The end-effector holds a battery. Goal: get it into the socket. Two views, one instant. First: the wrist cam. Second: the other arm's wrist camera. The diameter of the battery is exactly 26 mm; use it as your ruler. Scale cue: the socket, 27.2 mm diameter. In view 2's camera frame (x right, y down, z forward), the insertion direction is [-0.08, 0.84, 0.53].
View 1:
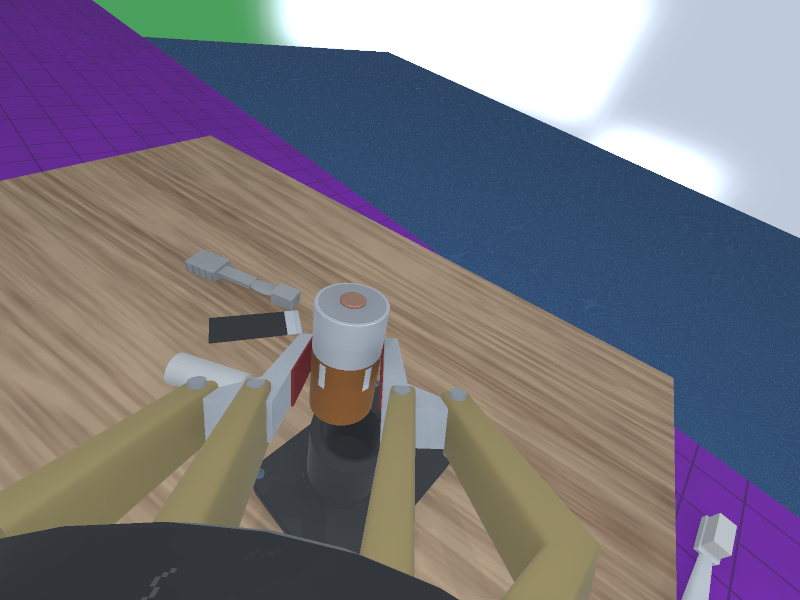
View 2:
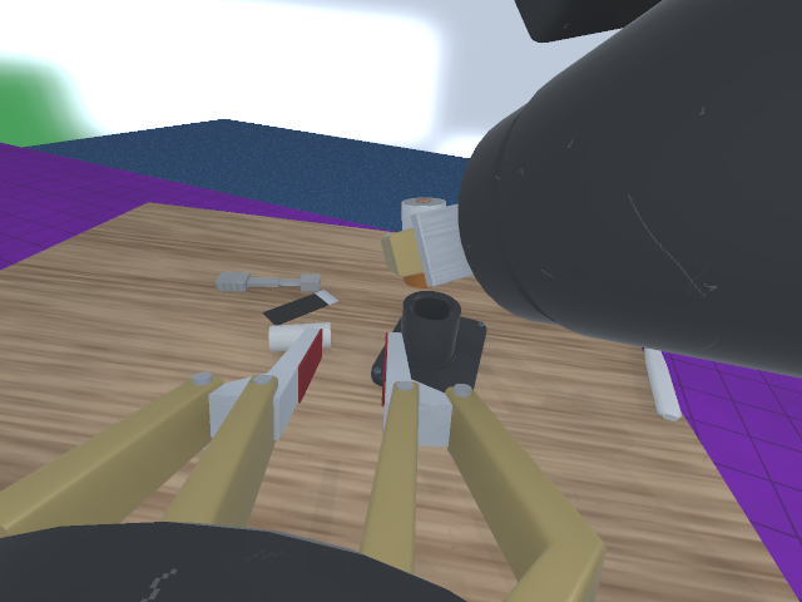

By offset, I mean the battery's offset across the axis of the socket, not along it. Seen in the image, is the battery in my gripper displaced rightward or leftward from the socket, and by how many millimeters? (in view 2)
Leftward, 7.5 mm
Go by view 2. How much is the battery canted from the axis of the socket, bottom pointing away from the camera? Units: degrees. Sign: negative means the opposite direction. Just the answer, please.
-6.9
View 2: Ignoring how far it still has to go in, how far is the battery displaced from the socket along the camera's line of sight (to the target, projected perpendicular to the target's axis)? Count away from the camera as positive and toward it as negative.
-3.6 mm
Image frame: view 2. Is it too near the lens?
Yes
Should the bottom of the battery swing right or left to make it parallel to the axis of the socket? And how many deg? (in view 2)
Left, 6.6°
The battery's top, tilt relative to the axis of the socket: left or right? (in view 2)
Left
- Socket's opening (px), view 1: (354, 428)
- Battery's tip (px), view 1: (341, 400)
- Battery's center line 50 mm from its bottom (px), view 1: (353, 301)
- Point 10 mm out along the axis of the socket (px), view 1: (357, 417)
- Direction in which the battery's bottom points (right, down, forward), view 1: [-0.17, 0.82, 0.54]
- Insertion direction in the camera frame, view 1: [-0.21, 0.72, 0.67]
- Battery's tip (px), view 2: (423, 280)
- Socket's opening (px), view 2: (432, 306)
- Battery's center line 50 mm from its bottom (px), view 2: (423, 201)
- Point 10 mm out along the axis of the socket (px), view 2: (433, 293)
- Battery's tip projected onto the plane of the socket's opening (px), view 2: (420, 307)
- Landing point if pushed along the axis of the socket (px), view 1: (336, 425)
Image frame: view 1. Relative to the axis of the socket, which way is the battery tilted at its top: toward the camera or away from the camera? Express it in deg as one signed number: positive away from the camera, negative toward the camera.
+9.1
